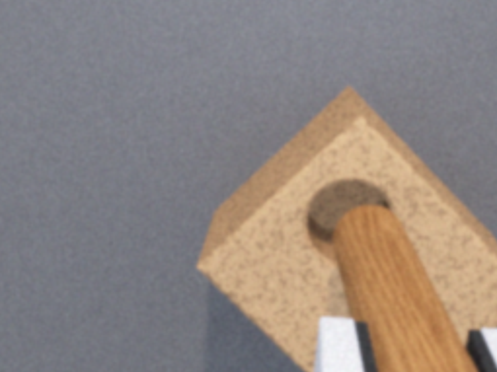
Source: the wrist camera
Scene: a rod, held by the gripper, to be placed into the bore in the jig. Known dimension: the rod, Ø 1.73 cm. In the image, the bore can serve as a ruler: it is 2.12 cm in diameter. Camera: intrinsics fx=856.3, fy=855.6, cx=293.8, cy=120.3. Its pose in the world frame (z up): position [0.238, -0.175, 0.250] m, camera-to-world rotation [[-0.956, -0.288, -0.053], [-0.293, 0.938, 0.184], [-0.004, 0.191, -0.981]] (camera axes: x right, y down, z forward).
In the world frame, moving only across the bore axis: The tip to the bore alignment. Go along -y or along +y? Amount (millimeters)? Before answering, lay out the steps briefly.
Move right ≈ -3.6 mm, along [-0.87, -0.50, 0.00]
Move farther from the camera ≈ -1.7 mm, along [-0.50, 0.87, 0.00]
y: -3.6 × -0.5 + -1.7 × 0.87 = 0.3 mm
Answer: +y, 0.3 mm
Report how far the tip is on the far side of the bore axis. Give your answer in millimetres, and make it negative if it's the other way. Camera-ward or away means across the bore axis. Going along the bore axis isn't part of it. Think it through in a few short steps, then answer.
Tip at (368, 238), bore at (350, 224)
Gap along the axis ≈ 7.5 mm
Pushed straight in, it lands at (365, 228)
Its miss has a component of 6.7 px farther from the camera
Scale that way ≈ 3.91 px/mm
Offset = 6.7 / 3.91 = 1.7 mm
Answer: 1.7
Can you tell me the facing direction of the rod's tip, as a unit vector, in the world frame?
[0.06, -0.01, -1.00]
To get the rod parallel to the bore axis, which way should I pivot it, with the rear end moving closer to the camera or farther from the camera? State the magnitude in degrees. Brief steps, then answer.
If it were straight, the rod would be seen about 19° from end-on
It's seen about 22° from end-on
Its rear end leans 22 - 19 = 3° farther from the camera, so its tip points closer to the camera
Answer: closer, 3°
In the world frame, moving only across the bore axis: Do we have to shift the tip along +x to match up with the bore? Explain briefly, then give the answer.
Move right ≈ -3.6 mm, along [-0.87, -0.50, 0.00]
Move farther from the camera ≈ -1.7 mm, along [-0.50, 0.87, 0.00]
x: -3.6 × -0.87 + -1.7 × -0.5 = 4.0 mm
Answer: yes
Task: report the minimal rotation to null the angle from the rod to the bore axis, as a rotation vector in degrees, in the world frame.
[1, 3, 0]
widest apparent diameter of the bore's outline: 87 px
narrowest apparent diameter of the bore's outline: 82 px
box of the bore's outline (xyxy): [307, 183, 393, 265]
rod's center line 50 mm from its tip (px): (404, 335)
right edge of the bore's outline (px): (392, 215)
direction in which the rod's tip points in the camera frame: [-0.05, -0.22, 0.98]
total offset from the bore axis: 3.9 mm
